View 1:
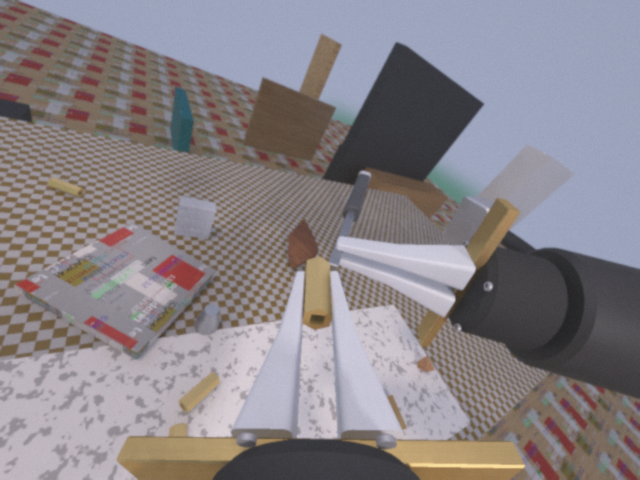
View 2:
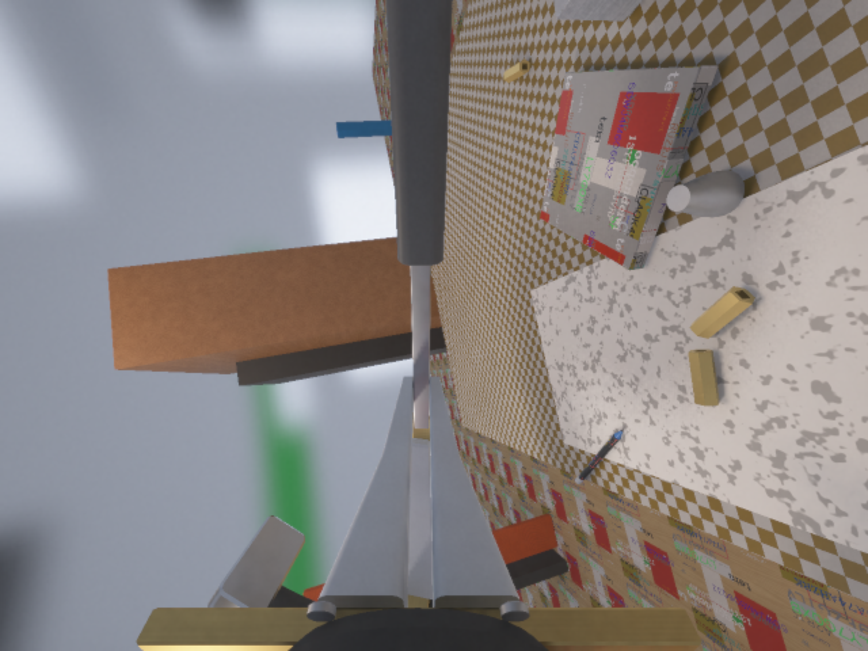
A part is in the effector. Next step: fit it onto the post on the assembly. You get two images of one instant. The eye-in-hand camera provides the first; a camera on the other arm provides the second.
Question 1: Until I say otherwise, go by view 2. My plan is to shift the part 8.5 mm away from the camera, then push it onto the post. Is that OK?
Not yet. That move goes the wrong way. Swing the part's back end 15 deg away from the camera, pivoting on its leading end. Shift the part 8.5 mm towards the camera. Then guide it straight on.
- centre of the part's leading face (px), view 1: (317,266)
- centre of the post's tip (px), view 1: (331,268)
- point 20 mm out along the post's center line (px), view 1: (323,291)
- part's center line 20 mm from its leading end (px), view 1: (317,290)
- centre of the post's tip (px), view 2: (421,423)
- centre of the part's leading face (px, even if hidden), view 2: (422,411)
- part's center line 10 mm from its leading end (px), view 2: (422,429)
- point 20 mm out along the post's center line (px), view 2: (421,451)
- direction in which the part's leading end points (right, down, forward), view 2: [-0.01, -0.94, -0.33]
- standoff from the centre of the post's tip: 1.8 mm
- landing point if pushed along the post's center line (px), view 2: (422,408)
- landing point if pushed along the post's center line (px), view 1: (318,264)

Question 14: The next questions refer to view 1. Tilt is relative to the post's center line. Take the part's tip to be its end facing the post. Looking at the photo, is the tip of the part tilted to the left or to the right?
To the left.

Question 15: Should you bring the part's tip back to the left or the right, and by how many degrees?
The right, 15°
